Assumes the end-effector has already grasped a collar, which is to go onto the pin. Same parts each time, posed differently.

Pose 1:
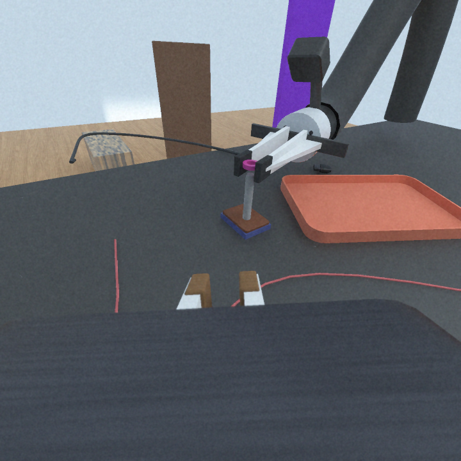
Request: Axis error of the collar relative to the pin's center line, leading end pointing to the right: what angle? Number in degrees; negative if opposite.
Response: 0

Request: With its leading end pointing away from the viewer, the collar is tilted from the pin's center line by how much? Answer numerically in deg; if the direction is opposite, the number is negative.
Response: 0

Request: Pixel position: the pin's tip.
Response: (250, 174)

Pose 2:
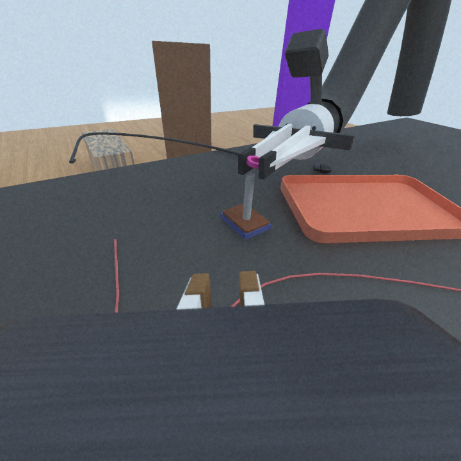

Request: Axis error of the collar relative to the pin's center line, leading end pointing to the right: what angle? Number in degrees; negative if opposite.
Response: -9

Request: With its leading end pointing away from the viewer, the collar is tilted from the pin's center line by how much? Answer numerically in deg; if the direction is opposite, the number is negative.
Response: 5

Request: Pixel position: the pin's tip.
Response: (250, 174)

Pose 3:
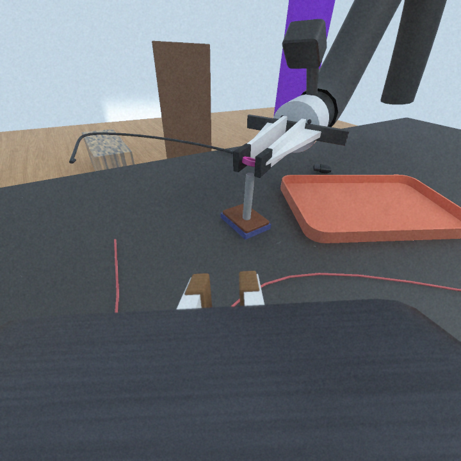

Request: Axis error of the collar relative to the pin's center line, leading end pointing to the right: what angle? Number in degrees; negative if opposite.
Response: -10

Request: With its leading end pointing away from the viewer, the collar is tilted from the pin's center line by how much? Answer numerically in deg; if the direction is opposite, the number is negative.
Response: -9

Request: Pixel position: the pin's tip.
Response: (250, 174)
